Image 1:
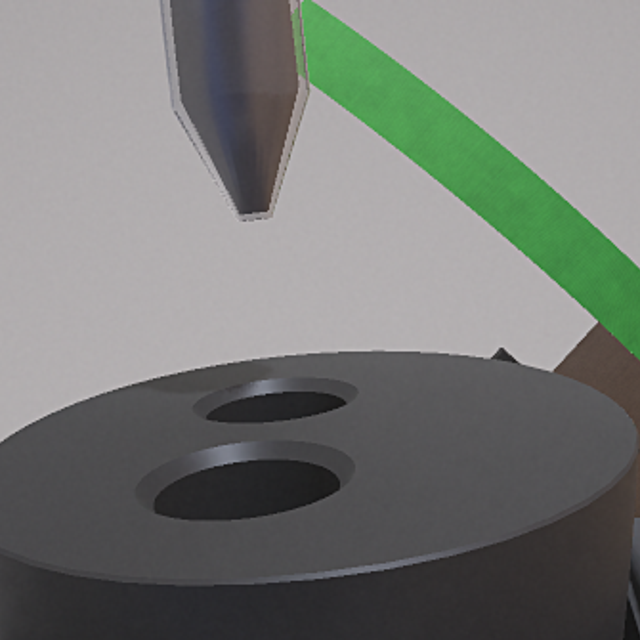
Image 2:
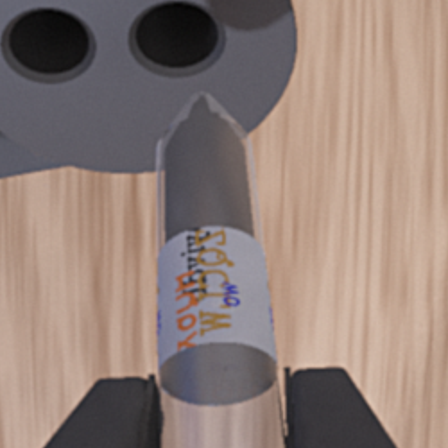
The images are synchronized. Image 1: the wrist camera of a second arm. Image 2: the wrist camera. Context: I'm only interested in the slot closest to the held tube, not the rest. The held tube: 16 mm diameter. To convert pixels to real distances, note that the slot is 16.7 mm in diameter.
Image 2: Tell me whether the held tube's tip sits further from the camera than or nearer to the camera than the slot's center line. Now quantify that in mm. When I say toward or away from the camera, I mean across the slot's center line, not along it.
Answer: Nearer, 1.0 mm
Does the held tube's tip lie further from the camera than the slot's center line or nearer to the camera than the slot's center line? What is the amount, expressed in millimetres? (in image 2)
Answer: Nearer, 1.0 mm
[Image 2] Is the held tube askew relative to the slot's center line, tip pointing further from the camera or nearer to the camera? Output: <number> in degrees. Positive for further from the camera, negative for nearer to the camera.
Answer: +1
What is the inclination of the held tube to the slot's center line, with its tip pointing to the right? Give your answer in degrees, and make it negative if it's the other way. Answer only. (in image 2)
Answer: -1
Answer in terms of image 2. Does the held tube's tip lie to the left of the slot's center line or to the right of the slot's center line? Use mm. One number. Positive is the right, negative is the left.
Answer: +4.5
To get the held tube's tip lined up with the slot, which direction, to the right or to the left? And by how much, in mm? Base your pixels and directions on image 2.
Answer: Left, 4.5 mm
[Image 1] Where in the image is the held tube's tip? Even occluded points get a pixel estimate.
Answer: (254, 219)
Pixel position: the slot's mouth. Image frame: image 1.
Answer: (275, 398)
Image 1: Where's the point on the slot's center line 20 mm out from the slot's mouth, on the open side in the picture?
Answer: (258, 228)
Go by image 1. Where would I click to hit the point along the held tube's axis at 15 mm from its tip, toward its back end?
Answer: (240, 95)
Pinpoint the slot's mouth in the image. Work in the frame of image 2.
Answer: (177, 40)
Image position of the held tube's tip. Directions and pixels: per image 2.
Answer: (201, 100)
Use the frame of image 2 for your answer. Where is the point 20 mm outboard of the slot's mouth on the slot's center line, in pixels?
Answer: (176, 102)
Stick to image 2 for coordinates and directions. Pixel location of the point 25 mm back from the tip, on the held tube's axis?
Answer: (207, 196)
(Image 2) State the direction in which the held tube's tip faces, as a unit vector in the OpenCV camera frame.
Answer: [-0.07, -0.86, 0.51]
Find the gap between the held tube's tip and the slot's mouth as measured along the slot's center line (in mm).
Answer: 20.8 mm
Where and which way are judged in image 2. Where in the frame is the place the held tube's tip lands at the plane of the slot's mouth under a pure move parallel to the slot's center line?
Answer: (199, 35)
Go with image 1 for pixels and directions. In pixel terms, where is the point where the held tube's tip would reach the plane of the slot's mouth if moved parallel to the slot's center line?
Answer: (271, 389)
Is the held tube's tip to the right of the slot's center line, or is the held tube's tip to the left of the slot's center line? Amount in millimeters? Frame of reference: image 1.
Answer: Left, 0.3 mm
